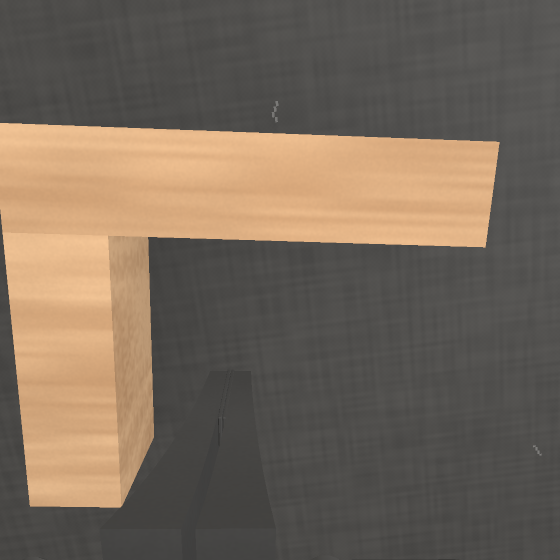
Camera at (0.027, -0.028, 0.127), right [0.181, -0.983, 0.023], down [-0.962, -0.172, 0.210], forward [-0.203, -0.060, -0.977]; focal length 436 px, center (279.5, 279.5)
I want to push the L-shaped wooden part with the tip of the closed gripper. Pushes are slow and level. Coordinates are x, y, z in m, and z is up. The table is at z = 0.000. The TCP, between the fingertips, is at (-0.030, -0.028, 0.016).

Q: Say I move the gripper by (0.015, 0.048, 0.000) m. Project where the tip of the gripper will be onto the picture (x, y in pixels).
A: (58, 311)

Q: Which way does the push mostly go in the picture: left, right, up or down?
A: left

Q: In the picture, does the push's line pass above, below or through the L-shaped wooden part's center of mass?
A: Below it

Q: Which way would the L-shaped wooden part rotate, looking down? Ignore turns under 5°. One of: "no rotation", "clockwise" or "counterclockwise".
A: clockwise

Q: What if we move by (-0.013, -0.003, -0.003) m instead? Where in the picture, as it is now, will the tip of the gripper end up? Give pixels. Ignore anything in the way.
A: (234, 431)

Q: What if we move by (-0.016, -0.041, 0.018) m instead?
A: (379, 512)

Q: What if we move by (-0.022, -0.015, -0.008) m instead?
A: (269, 453)
